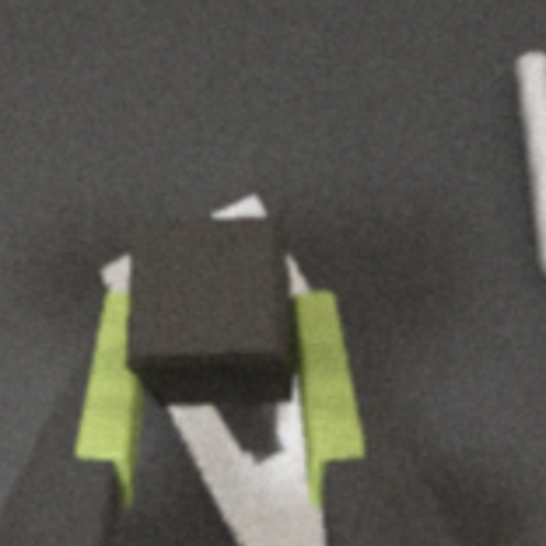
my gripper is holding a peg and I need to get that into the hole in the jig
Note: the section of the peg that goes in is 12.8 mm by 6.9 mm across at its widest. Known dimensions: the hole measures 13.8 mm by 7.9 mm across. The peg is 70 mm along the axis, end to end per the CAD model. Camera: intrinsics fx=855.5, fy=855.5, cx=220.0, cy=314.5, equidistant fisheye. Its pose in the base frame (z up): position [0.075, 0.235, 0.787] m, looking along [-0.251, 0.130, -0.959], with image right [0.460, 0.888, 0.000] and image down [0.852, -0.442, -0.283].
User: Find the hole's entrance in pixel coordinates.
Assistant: x=257, y=430
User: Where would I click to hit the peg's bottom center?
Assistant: x=259, y=420
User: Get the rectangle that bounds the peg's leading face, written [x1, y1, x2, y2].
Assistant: [244, 390, 275, 450]
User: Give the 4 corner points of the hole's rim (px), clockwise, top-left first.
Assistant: x=227, y=412, x=258, y=396, x=287, y=449, x=256, y=466
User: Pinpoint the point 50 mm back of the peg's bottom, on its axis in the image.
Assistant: x=226, y=339
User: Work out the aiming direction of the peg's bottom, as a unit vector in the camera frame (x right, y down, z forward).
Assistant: [0.13, 0.33, 0.93]
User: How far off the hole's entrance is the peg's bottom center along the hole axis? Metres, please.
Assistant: Hard to tell when looking along the axis: probably 0.0240 to 0.0440 m. A side view would help.
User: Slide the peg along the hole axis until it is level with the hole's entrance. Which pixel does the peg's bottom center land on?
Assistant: x=254, y=440
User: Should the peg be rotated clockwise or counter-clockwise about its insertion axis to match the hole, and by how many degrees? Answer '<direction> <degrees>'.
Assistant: counter-clockwise 27
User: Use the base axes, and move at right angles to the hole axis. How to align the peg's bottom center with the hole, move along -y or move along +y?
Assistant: +y
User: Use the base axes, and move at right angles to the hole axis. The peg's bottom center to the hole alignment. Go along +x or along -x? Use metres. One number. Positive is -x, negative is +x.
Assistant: 0.0016
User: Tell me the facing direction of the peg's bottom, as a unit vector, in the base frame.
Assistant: [0.11, 0.09, -0.99]
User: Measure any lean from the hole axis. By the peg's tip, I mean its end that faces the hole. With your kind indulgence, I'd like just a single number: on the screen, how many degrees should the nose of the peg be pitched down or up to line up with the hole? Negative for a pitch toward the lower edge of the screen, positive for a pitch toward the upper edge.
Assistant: +3°
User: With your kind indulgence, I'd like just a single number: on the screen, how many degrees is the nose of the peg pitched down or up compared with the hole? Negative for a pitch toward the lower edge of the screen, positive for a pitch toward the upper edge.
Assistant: -3°
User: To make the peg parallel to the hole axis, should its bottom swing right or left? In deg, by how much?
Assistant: left, 8°
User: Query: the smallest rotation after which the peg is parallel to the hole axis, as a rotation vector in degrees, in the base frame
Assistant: [-5, 6, 0]
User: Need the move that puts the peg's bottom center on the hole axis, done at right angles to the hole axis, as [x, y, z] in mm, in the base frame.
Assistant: [-1.6, 1.8, 0.0]
